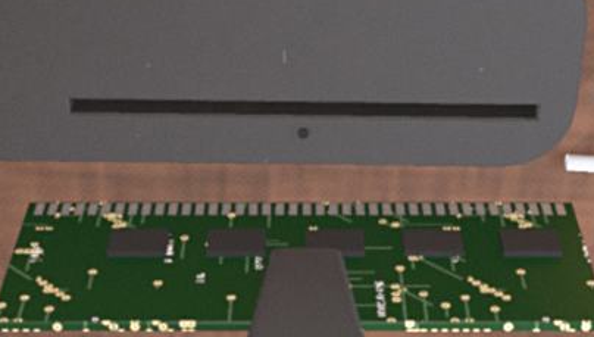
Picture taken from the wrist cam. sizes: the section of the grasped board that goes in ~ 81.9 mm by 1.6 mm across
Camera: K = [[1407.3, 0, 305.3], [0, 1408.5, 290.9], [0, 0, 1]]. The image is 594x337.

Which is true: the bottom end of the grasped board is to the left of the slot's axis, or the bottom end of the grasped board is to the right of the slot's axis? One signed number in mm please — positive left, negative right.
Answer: 0

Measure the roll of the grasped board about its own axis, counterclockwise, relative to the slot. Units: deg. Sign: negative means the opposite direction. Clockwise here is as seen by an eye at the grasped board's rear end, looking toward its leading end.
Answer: +0.8

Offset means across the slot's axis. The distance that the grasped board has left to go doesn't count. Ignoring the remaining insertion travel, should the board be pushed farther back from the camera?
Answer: Yes.

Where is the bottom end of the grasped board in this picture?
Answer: (300, 206)

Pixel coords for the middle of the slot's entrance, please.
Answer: (303, 109)

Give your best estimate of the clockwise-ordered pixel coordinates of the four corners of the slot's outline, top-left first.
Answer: (73, 99), (532, 105), (531, 119), (75, 113)

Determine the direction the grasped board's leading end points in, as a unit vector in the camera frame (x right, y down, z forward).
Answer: [0.00, -0.54, 0.84]

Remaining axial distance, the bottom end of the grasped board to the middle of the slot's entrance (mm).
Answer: 41 mm

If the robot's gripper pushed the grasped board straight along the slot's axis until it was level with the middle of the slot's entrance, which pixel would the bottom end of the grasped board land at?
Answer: (301, 91)
